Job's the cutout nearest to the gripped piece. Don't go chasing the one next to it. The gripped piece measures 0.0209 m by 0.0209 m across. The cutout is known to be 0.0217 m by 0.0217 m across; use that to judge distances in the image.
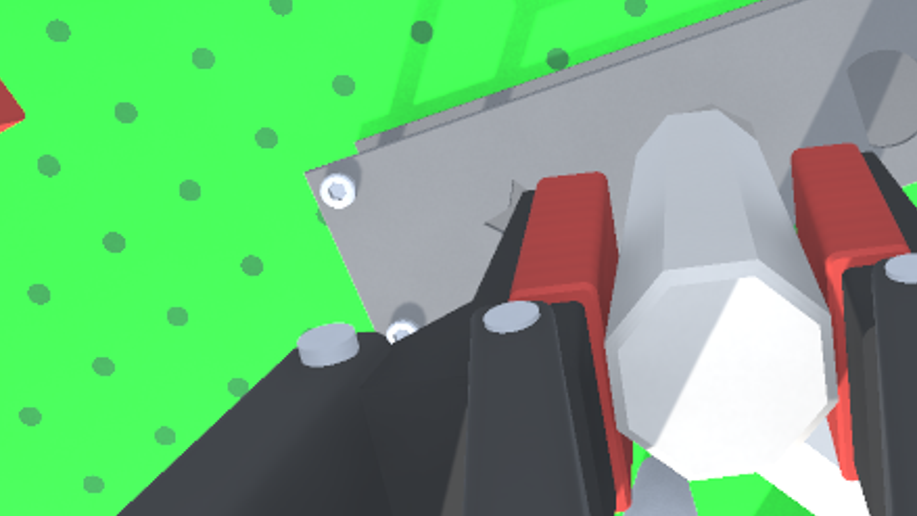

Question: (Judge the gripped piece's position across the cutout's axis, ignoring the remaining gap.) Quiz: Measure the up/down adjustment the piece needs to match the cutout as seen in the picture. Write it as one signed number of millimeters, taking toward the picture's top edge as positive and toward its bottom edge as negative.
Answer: -5 mm
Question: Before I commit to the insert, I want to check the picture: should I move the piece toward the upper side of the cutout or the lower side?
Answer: Move it toward the lower side in the picture.
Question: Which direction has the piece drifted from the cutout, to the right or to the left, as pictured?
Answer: It has drifted to the left.
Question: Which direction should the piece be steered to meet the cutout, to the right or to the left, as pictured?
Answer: It should be steered to the right.
